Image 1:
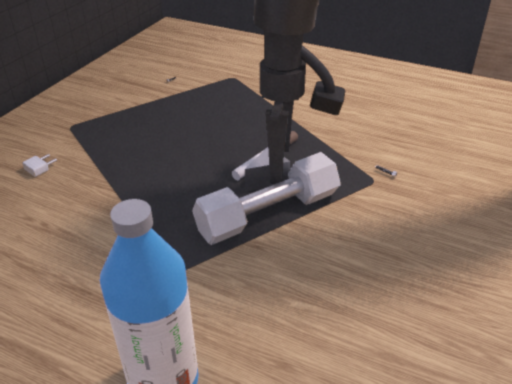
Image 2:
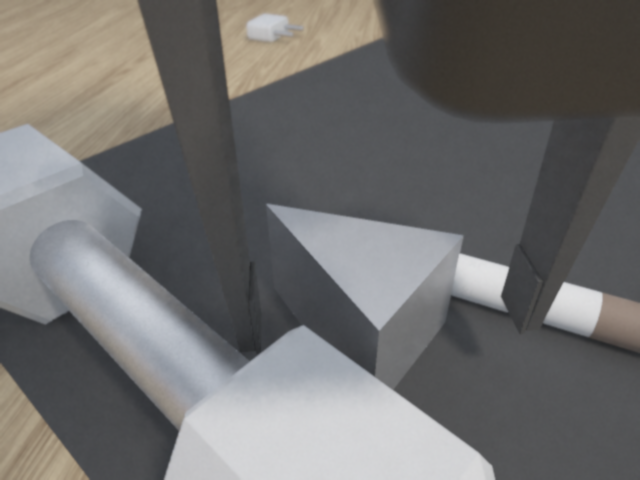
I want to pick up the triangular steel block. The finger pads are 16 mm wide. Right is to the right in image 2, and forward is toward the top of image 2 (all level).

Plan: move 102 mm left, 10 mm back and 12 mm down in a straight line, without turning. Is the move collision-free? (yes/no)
no
